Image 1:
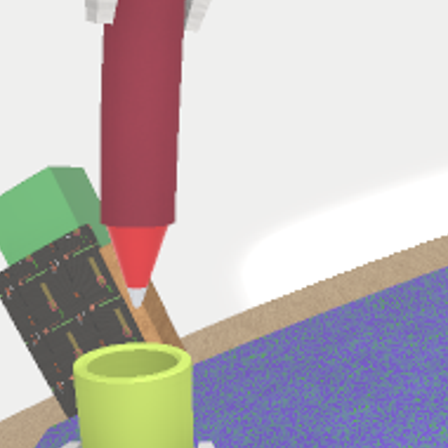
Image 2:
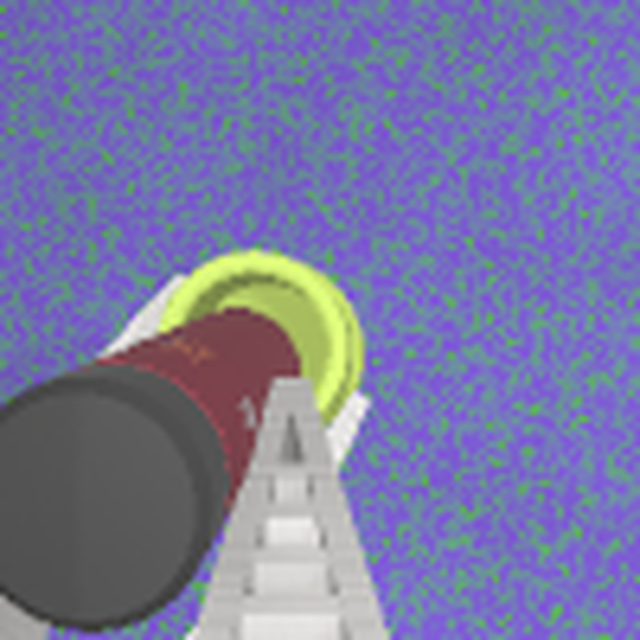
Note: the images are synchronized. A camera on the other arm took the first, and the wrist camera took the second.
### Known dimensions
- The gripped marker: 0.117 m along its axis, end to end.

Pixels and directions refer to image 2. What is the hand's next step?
Tilt the gripped marker's back end 5° up in the image, pivoting on its leading end. Move the gripped marker 2 mm up in the image. Then slide it straight in.
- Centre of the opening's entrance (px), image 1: (131, 359)
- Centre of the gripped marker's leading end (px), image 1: (137, 306)
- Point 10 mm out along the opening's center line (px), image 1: (129, 319)
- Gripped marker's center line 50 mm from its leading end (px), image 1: (141, 84)
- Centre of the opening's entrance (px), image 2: (251, 347)
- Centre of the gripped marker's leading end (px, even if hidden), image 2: (250, 360)
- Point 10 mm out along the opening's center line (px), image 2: (244, 345)
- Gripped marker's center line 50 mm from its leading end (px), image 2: (207, 397)
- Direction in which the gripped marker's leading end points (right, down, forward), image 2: [-0.01, -0.10, 1.00]
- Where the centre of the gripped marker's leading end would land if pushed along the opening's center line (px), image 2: (259, 361)
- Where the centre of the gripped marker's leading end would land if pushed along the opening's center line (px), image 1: (139, 361)
